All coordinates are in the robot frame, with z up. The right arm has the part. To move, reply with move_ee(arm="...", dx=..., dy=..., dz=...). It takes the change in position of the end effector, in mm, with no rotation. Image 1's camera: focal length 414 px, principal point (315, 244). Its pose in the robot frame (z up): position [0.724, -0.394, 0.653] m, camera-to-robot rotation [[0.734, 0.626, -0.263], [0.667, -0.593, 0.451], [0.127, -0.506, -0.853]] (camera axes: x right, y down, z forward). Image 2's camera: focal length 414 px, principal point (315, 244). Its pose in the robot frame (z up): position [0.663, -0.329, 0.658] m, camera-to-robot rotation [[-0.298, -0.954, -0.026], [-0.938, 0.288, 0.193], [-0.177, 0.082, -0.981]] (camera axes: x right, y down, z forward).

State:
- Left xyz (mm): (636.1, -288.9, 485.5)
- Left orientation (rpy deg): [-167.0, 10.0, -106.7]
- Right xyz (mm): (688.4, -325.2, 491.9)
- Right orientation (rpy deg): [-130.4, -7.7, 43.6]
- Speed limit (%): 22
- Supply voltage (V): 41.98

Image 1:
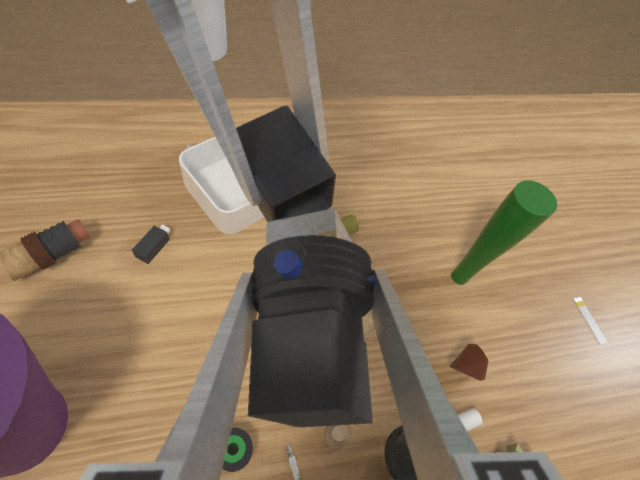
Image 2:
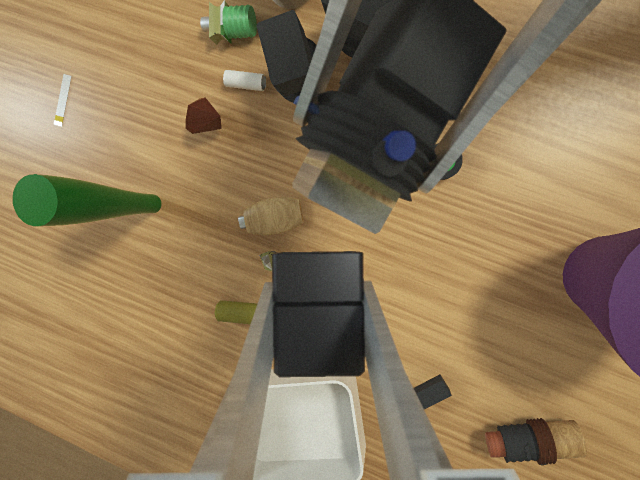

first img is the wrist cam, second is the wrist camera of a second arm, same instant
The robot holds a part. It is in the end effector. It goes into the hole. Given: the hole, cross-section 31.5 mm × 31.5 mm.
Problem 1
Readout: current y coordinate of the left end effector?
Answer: -288.9 mm
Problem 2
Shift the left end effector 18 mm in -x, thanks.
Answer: move_ee(arm="left", dx=-18.0, dy=0.0, dz=0.0)
